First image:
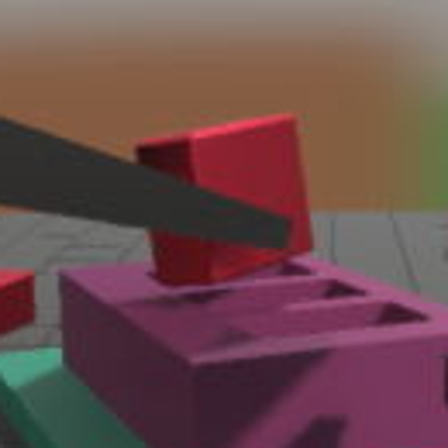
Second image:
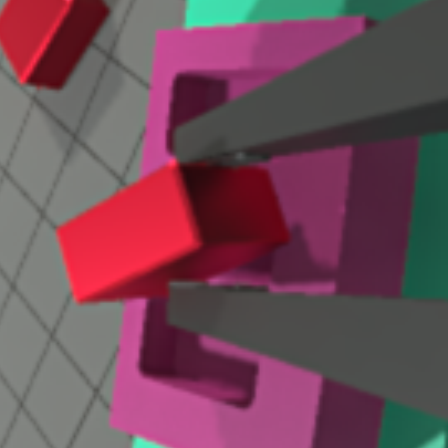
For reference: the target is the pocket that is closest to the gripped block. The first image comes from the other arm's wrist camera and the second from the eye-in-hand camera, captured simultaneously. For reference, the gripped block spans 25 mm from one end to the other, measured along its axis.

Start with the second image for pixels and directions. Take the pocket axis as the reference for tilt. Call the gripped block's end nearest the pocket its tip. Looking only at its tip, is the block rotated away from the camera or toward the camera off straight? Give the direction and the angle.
Away from the camera, 7.0°
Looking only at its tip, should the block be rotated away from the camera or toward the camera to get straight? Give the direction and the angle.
Toward the camera, 7.0°
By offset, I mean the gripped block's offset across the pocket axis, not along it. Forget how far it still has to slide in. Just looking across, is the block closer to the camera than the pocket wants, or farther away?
closer
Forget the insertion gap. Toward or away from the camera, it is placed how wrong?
Too much toward the camera
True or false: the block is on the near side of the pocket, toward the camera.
True
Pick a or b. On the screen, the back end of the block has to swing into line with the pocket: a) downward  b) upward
b
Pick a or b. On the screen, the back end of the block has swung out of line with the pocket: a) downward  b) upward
a
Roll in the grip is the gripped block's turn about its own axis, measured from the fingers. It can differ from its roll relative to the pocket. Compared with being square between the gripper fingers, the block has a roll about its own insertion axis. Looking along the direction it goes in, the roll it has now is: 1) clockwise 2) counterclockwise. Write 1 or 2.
2
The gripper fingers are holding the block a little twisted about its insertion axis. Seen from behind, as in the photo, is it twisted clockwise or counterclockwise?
Counterclockwise
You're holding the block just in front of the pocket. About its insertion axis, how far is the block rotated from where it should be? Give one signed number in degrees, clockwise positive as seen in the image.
-27.1°
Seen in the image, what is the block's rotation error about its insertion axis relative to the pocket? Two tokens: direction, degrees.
anticlockwise 27.1
